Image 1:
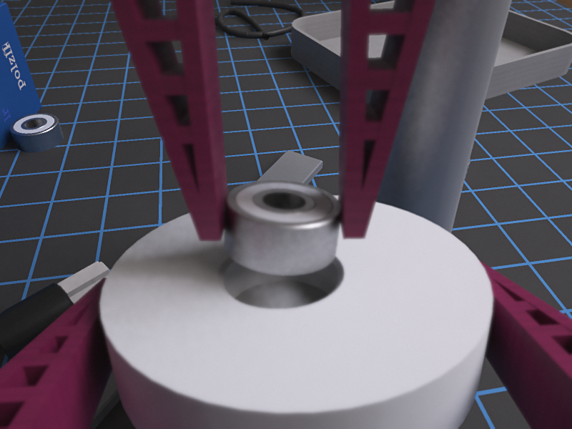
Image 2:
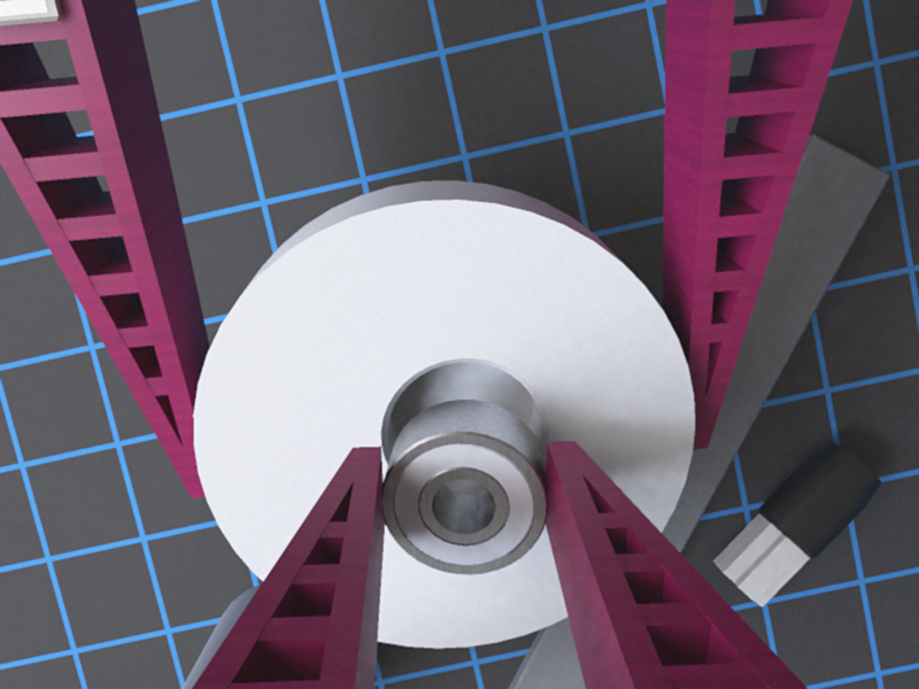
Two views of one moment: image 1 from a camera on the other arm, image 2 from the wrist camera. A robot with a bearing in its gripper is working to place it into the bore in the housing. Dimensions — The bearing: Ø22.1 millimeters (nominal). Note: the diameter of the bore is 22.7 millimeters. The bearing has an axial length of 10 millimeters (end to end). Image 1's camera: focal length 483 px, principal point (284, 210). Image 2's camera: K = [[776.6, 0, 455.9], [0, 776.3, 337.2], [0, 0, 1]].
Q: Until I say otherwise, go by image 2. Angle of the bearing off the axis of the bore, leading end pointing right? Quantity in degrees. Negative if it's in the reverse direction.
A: +6

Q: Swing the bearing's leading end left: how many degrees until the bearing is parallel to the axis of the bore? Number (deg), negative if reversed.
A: +6

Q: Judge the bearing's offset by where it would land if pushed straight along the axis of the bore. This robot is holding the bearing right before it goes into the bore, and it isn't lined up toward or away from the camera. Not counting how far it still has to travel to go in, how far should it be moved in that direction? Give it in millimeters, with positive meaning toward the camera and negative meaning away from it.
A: +3.2 mm

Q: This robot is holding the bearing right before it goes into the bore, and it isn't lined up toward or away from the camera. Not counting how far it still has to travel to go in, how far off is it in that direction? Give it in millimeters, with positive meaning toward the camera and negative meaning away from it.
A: -3.2 mm

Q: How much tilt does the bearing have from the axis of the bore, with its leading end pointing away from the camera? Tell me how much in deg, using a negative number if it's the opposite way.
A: 0

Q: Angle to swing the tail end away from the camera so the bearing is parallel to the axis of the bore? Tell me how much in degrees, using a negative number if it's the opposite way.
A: 0
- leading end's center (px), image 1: (280, 245)
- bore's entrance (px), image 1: (280, 270)
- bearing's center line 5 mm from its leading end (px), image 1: (282, 222)
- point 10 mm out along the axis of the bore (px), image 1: (279, 225)
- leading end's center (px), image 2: (467, 469)
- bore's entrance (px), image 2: (465, 436)
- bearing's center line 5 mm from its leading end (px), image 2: (465, 488)
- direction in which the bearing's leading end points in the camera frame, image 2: [0.07, -0.36, 0.93]
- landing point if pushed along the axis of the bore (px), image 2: (466, 455)
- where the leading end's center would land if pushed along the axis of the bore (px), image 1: (280, 262)
